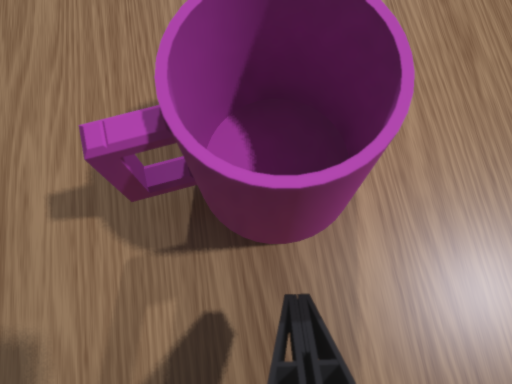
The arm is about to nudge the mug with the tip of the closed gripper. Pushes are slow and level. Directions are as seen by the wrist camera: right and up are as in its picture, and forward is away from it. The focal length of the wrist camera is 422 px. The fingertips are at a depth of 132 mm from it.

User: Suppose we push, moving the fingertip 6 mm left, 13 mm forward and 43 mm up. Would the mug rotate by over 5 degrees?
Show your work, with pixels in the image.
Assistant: The push goes from (296, 310) to (274, 175).
In the image, it goes mostly up.
The center of mass is at (263, 138). Projected to the push's height, it's at (263, 121).
The push's line passes through the center of mass.
Pushing up, through the center of mass, slides it with almost no turn.
Answer: No.

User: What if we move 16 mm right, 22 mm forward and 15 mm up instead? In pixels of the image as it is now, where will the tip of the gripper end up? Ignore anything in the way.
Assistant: (336, 252)

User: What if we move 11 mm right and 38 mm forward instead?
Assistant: (315, 284)
